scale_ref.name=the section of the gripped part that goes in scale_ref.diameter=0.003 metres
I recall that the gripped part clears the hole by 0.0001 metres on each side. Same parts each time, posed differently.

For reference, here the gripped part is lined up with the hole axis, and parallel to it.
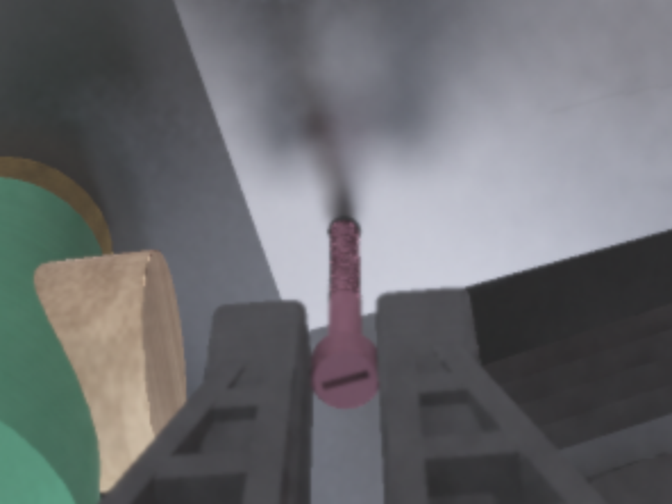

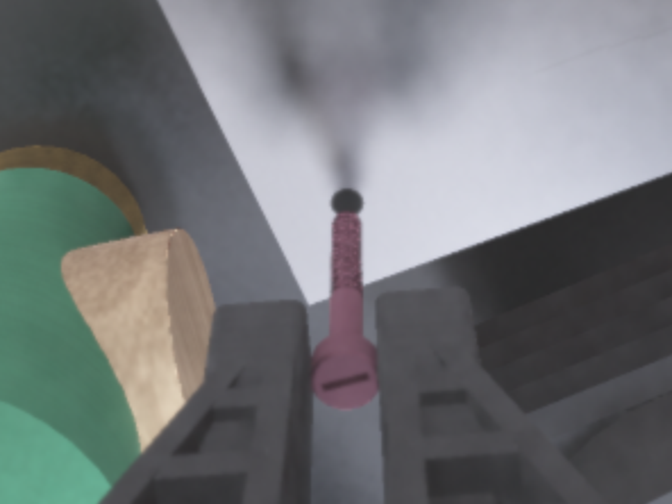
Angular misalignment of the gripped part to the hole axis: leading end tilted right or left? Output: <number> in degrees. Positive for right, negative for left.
+0.1
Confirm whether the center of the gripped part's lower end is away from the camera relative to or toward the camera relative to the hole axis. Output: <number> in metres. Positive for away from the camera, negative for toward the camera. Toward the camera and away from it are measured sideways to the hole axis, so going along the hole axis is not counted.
0.0000
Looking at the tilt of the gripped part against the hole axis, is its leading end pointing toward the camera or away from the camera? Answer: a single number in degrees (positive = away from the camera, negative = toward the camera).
0.0
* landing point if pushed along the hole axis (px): (347, 203)

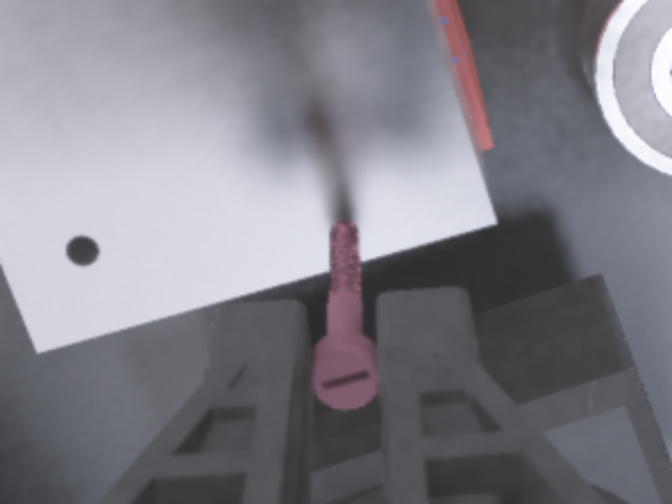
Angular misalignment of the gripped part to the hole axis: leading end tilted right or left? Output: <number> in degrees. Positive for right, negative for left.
0.0
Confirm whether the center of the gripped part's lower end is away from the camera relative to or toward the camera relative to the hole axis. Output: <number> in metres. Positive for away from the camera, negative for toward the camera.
-0.0061
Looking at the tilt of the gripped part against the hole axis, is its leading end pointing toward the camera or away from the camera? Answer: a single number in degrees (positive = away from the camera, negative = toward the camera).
0.0
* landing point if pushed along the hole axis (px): (344, 232)

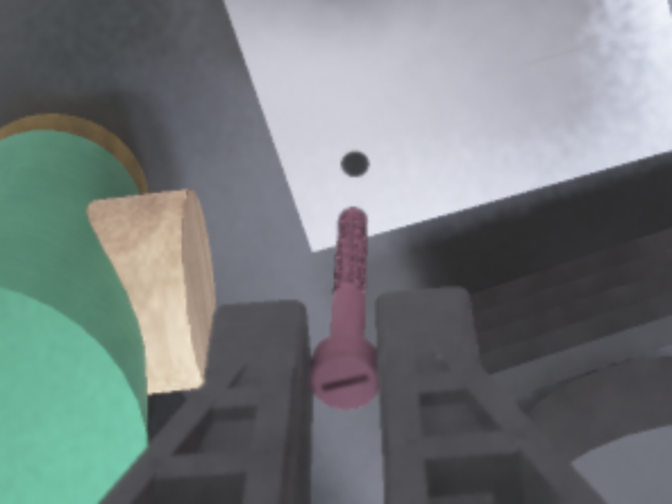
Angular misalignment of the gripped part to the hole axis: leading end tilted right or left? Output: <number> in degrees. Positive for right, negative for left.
+2.2
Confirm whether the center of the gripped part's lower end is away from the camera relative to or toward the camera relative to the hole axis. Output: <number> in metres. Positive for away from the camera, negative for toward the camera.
-0.0072
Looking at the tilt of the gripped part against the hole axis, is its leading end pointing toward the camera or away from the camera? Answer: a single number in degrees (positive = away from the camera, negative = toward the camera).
-4.2
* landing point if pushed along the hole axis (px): (350, 105)

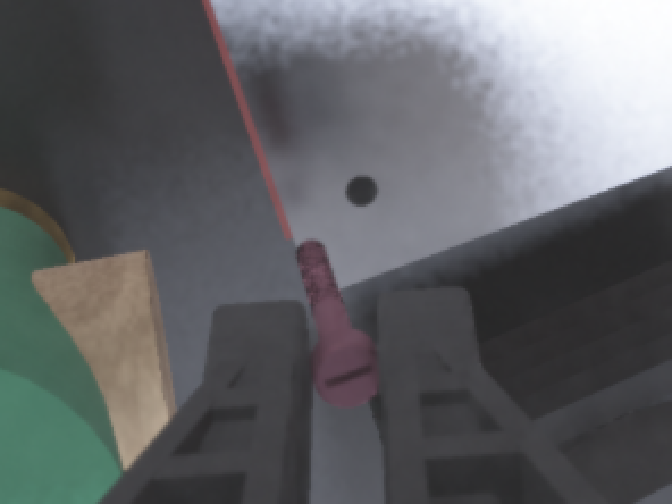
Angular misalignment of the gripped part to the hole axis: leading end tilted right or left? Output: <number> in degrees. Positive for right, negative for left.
0.0
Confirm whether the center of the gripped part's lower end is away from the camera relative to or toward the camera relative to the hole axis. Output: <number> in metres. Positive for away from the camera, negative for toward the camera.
+0.0010
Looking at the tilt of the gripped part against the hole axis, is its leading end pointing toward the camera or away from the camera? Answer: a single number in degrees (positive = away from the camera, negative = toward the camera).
0.0
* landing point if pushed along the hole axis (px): (301, 224)

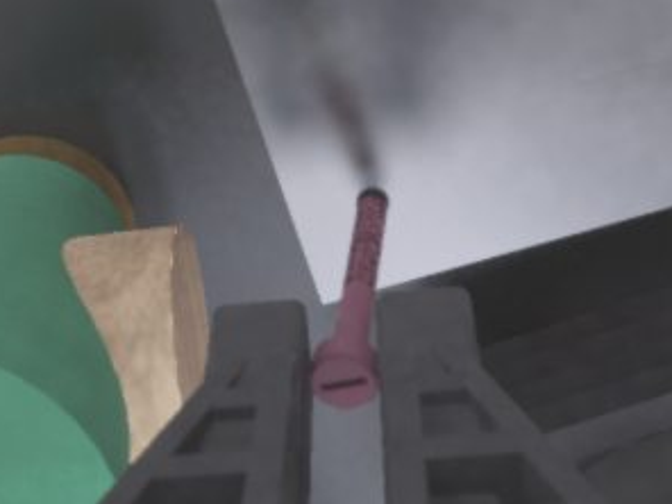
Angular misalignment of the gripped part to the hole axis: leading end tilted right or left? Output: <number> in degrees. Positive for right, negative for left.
+7.1
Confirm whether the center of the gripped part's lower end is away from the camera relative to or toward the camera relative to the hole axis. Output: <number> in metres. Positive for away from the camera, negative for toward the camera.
-0.0009
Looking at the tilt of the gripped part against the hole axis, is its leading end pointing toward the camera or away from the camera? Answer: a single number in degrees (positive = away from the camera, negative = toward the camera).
-7.4
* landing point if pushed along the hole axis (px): (371, 193)

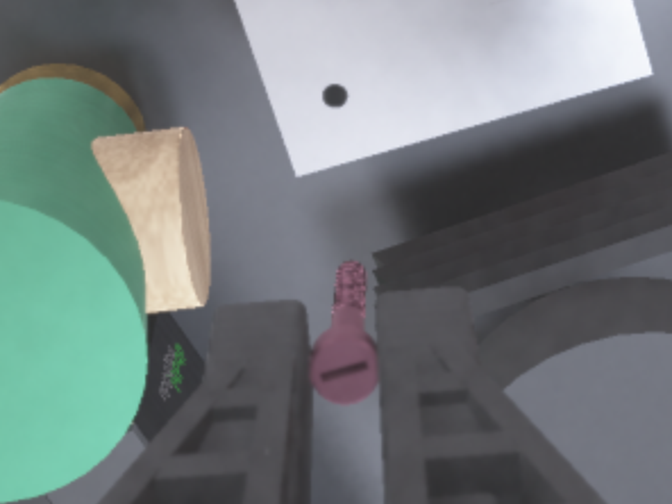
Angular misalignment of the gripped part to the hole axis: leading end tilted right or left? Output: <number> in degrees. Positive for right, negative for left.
+1.8
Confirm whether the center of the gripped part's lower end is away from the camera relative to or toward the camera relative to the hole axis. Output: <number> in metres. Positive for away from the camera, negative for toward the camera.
-0.0012
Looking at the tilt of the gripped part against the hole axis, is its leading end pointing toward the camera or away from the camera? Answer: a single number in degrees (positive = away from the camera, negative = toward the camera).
+11.8
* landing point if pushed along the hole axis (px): (348, 87)

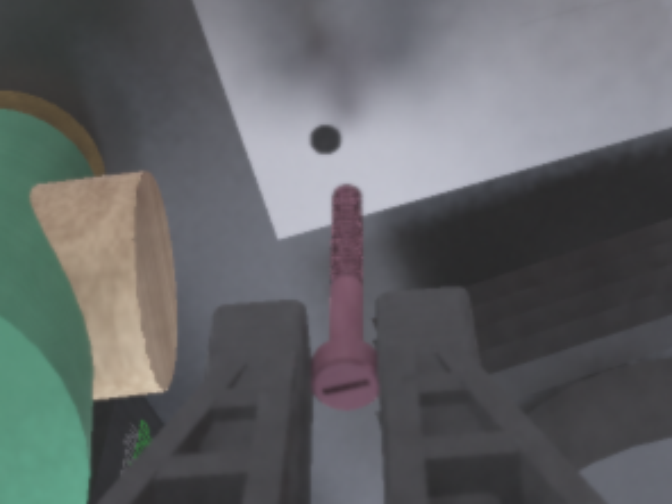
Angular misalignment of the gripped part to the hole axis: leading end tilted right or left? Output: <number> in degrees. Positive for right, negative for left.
+0.5
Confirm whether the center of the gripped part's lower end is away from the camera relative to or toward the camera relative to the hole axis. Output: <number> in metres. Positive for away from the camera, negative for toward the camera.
+0.0014
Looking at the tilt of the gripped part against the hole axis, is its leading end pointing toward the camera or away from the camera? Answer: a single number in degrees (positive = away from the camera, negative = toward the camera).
-11.9
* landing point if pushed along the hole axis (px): (346, 152)
